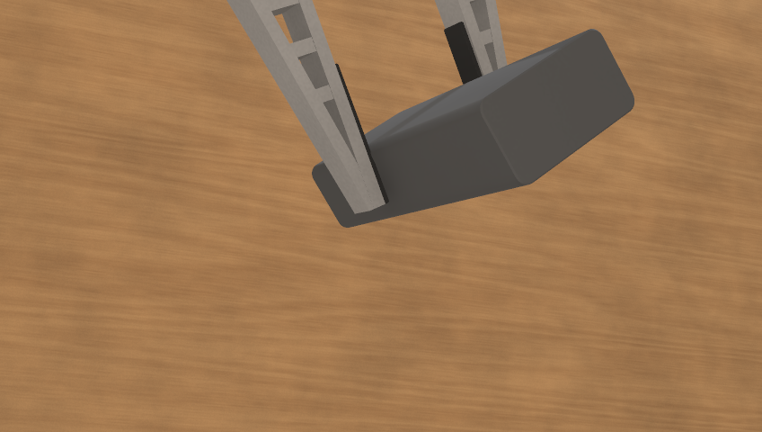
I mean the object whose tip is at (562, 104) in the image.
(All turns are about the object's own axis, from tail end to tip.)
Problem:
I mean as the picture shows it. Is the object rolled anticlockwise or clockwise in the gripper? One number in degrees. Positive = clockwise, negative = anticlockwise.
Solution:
-9
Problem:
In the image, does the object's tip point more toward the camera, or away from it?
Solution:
toward
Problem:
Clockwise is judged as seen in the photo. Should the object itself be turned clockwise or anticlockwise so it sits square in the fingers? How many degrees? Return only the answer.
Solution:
9° clockwise
